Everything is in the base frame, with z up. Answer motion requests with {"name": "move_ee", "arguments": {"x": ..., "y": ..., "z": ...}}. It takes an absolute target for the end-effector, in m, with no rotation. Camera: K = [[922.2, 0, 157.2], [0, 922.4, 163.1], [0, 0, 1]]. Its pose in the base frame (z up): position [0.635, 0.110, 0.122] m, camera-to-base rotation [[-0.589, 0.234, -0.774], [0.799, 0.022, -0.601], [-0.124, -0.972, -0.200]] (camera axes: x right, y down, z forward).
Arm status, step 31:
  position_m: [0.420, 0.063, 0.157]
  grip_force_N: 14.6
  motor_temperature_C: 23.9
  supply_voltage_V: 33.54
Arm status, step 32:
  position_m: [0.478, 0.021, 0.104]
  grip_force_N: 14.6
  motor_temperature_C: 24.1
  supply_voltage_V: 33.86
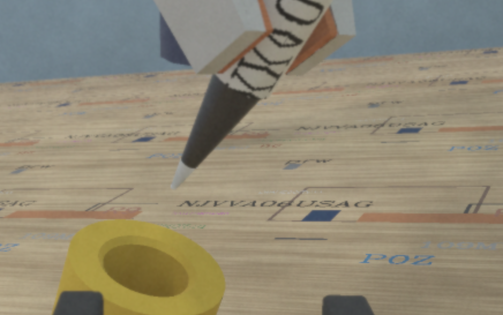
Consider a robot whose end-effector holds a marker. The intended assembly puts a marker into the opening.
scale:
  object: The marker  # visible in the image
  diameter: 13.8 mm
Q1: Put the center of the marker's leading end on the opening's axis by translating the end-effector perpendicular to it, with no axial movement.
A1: {"name": "move_ee", "arguments": {"x": 0.478, "y": 0.021, "z": 0.104}}
